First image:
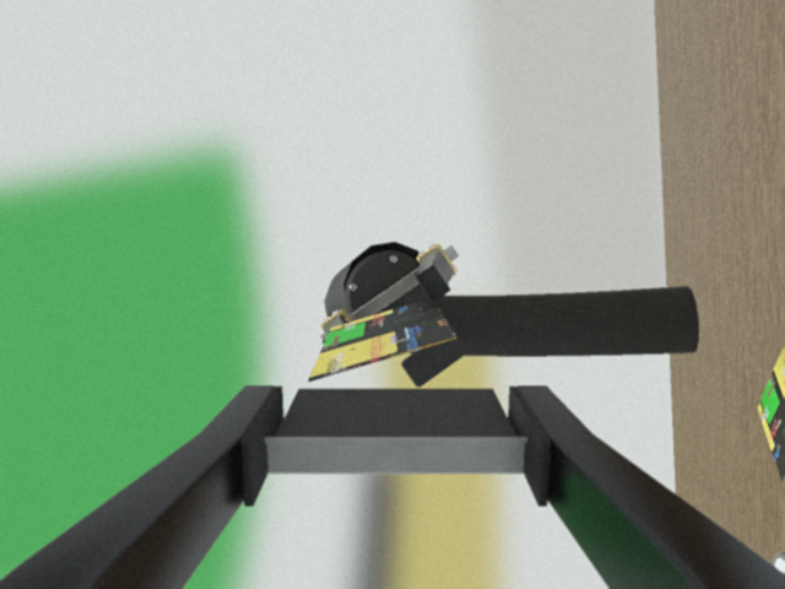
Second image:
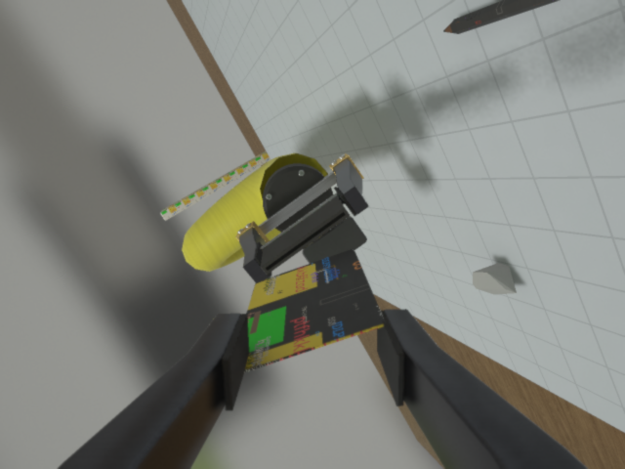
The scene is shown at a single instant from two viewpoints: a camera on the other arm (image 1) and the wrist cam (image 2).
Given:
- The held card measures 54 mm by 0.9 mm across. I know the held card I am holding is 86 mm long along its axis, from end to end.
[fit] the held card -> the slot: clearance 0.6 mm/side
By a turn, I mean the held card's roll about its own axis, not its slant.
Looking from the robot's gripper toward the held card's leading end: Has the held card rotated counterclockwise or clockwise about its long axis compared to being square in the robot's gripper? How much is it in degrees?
Counterclockwise, 18.2 deg
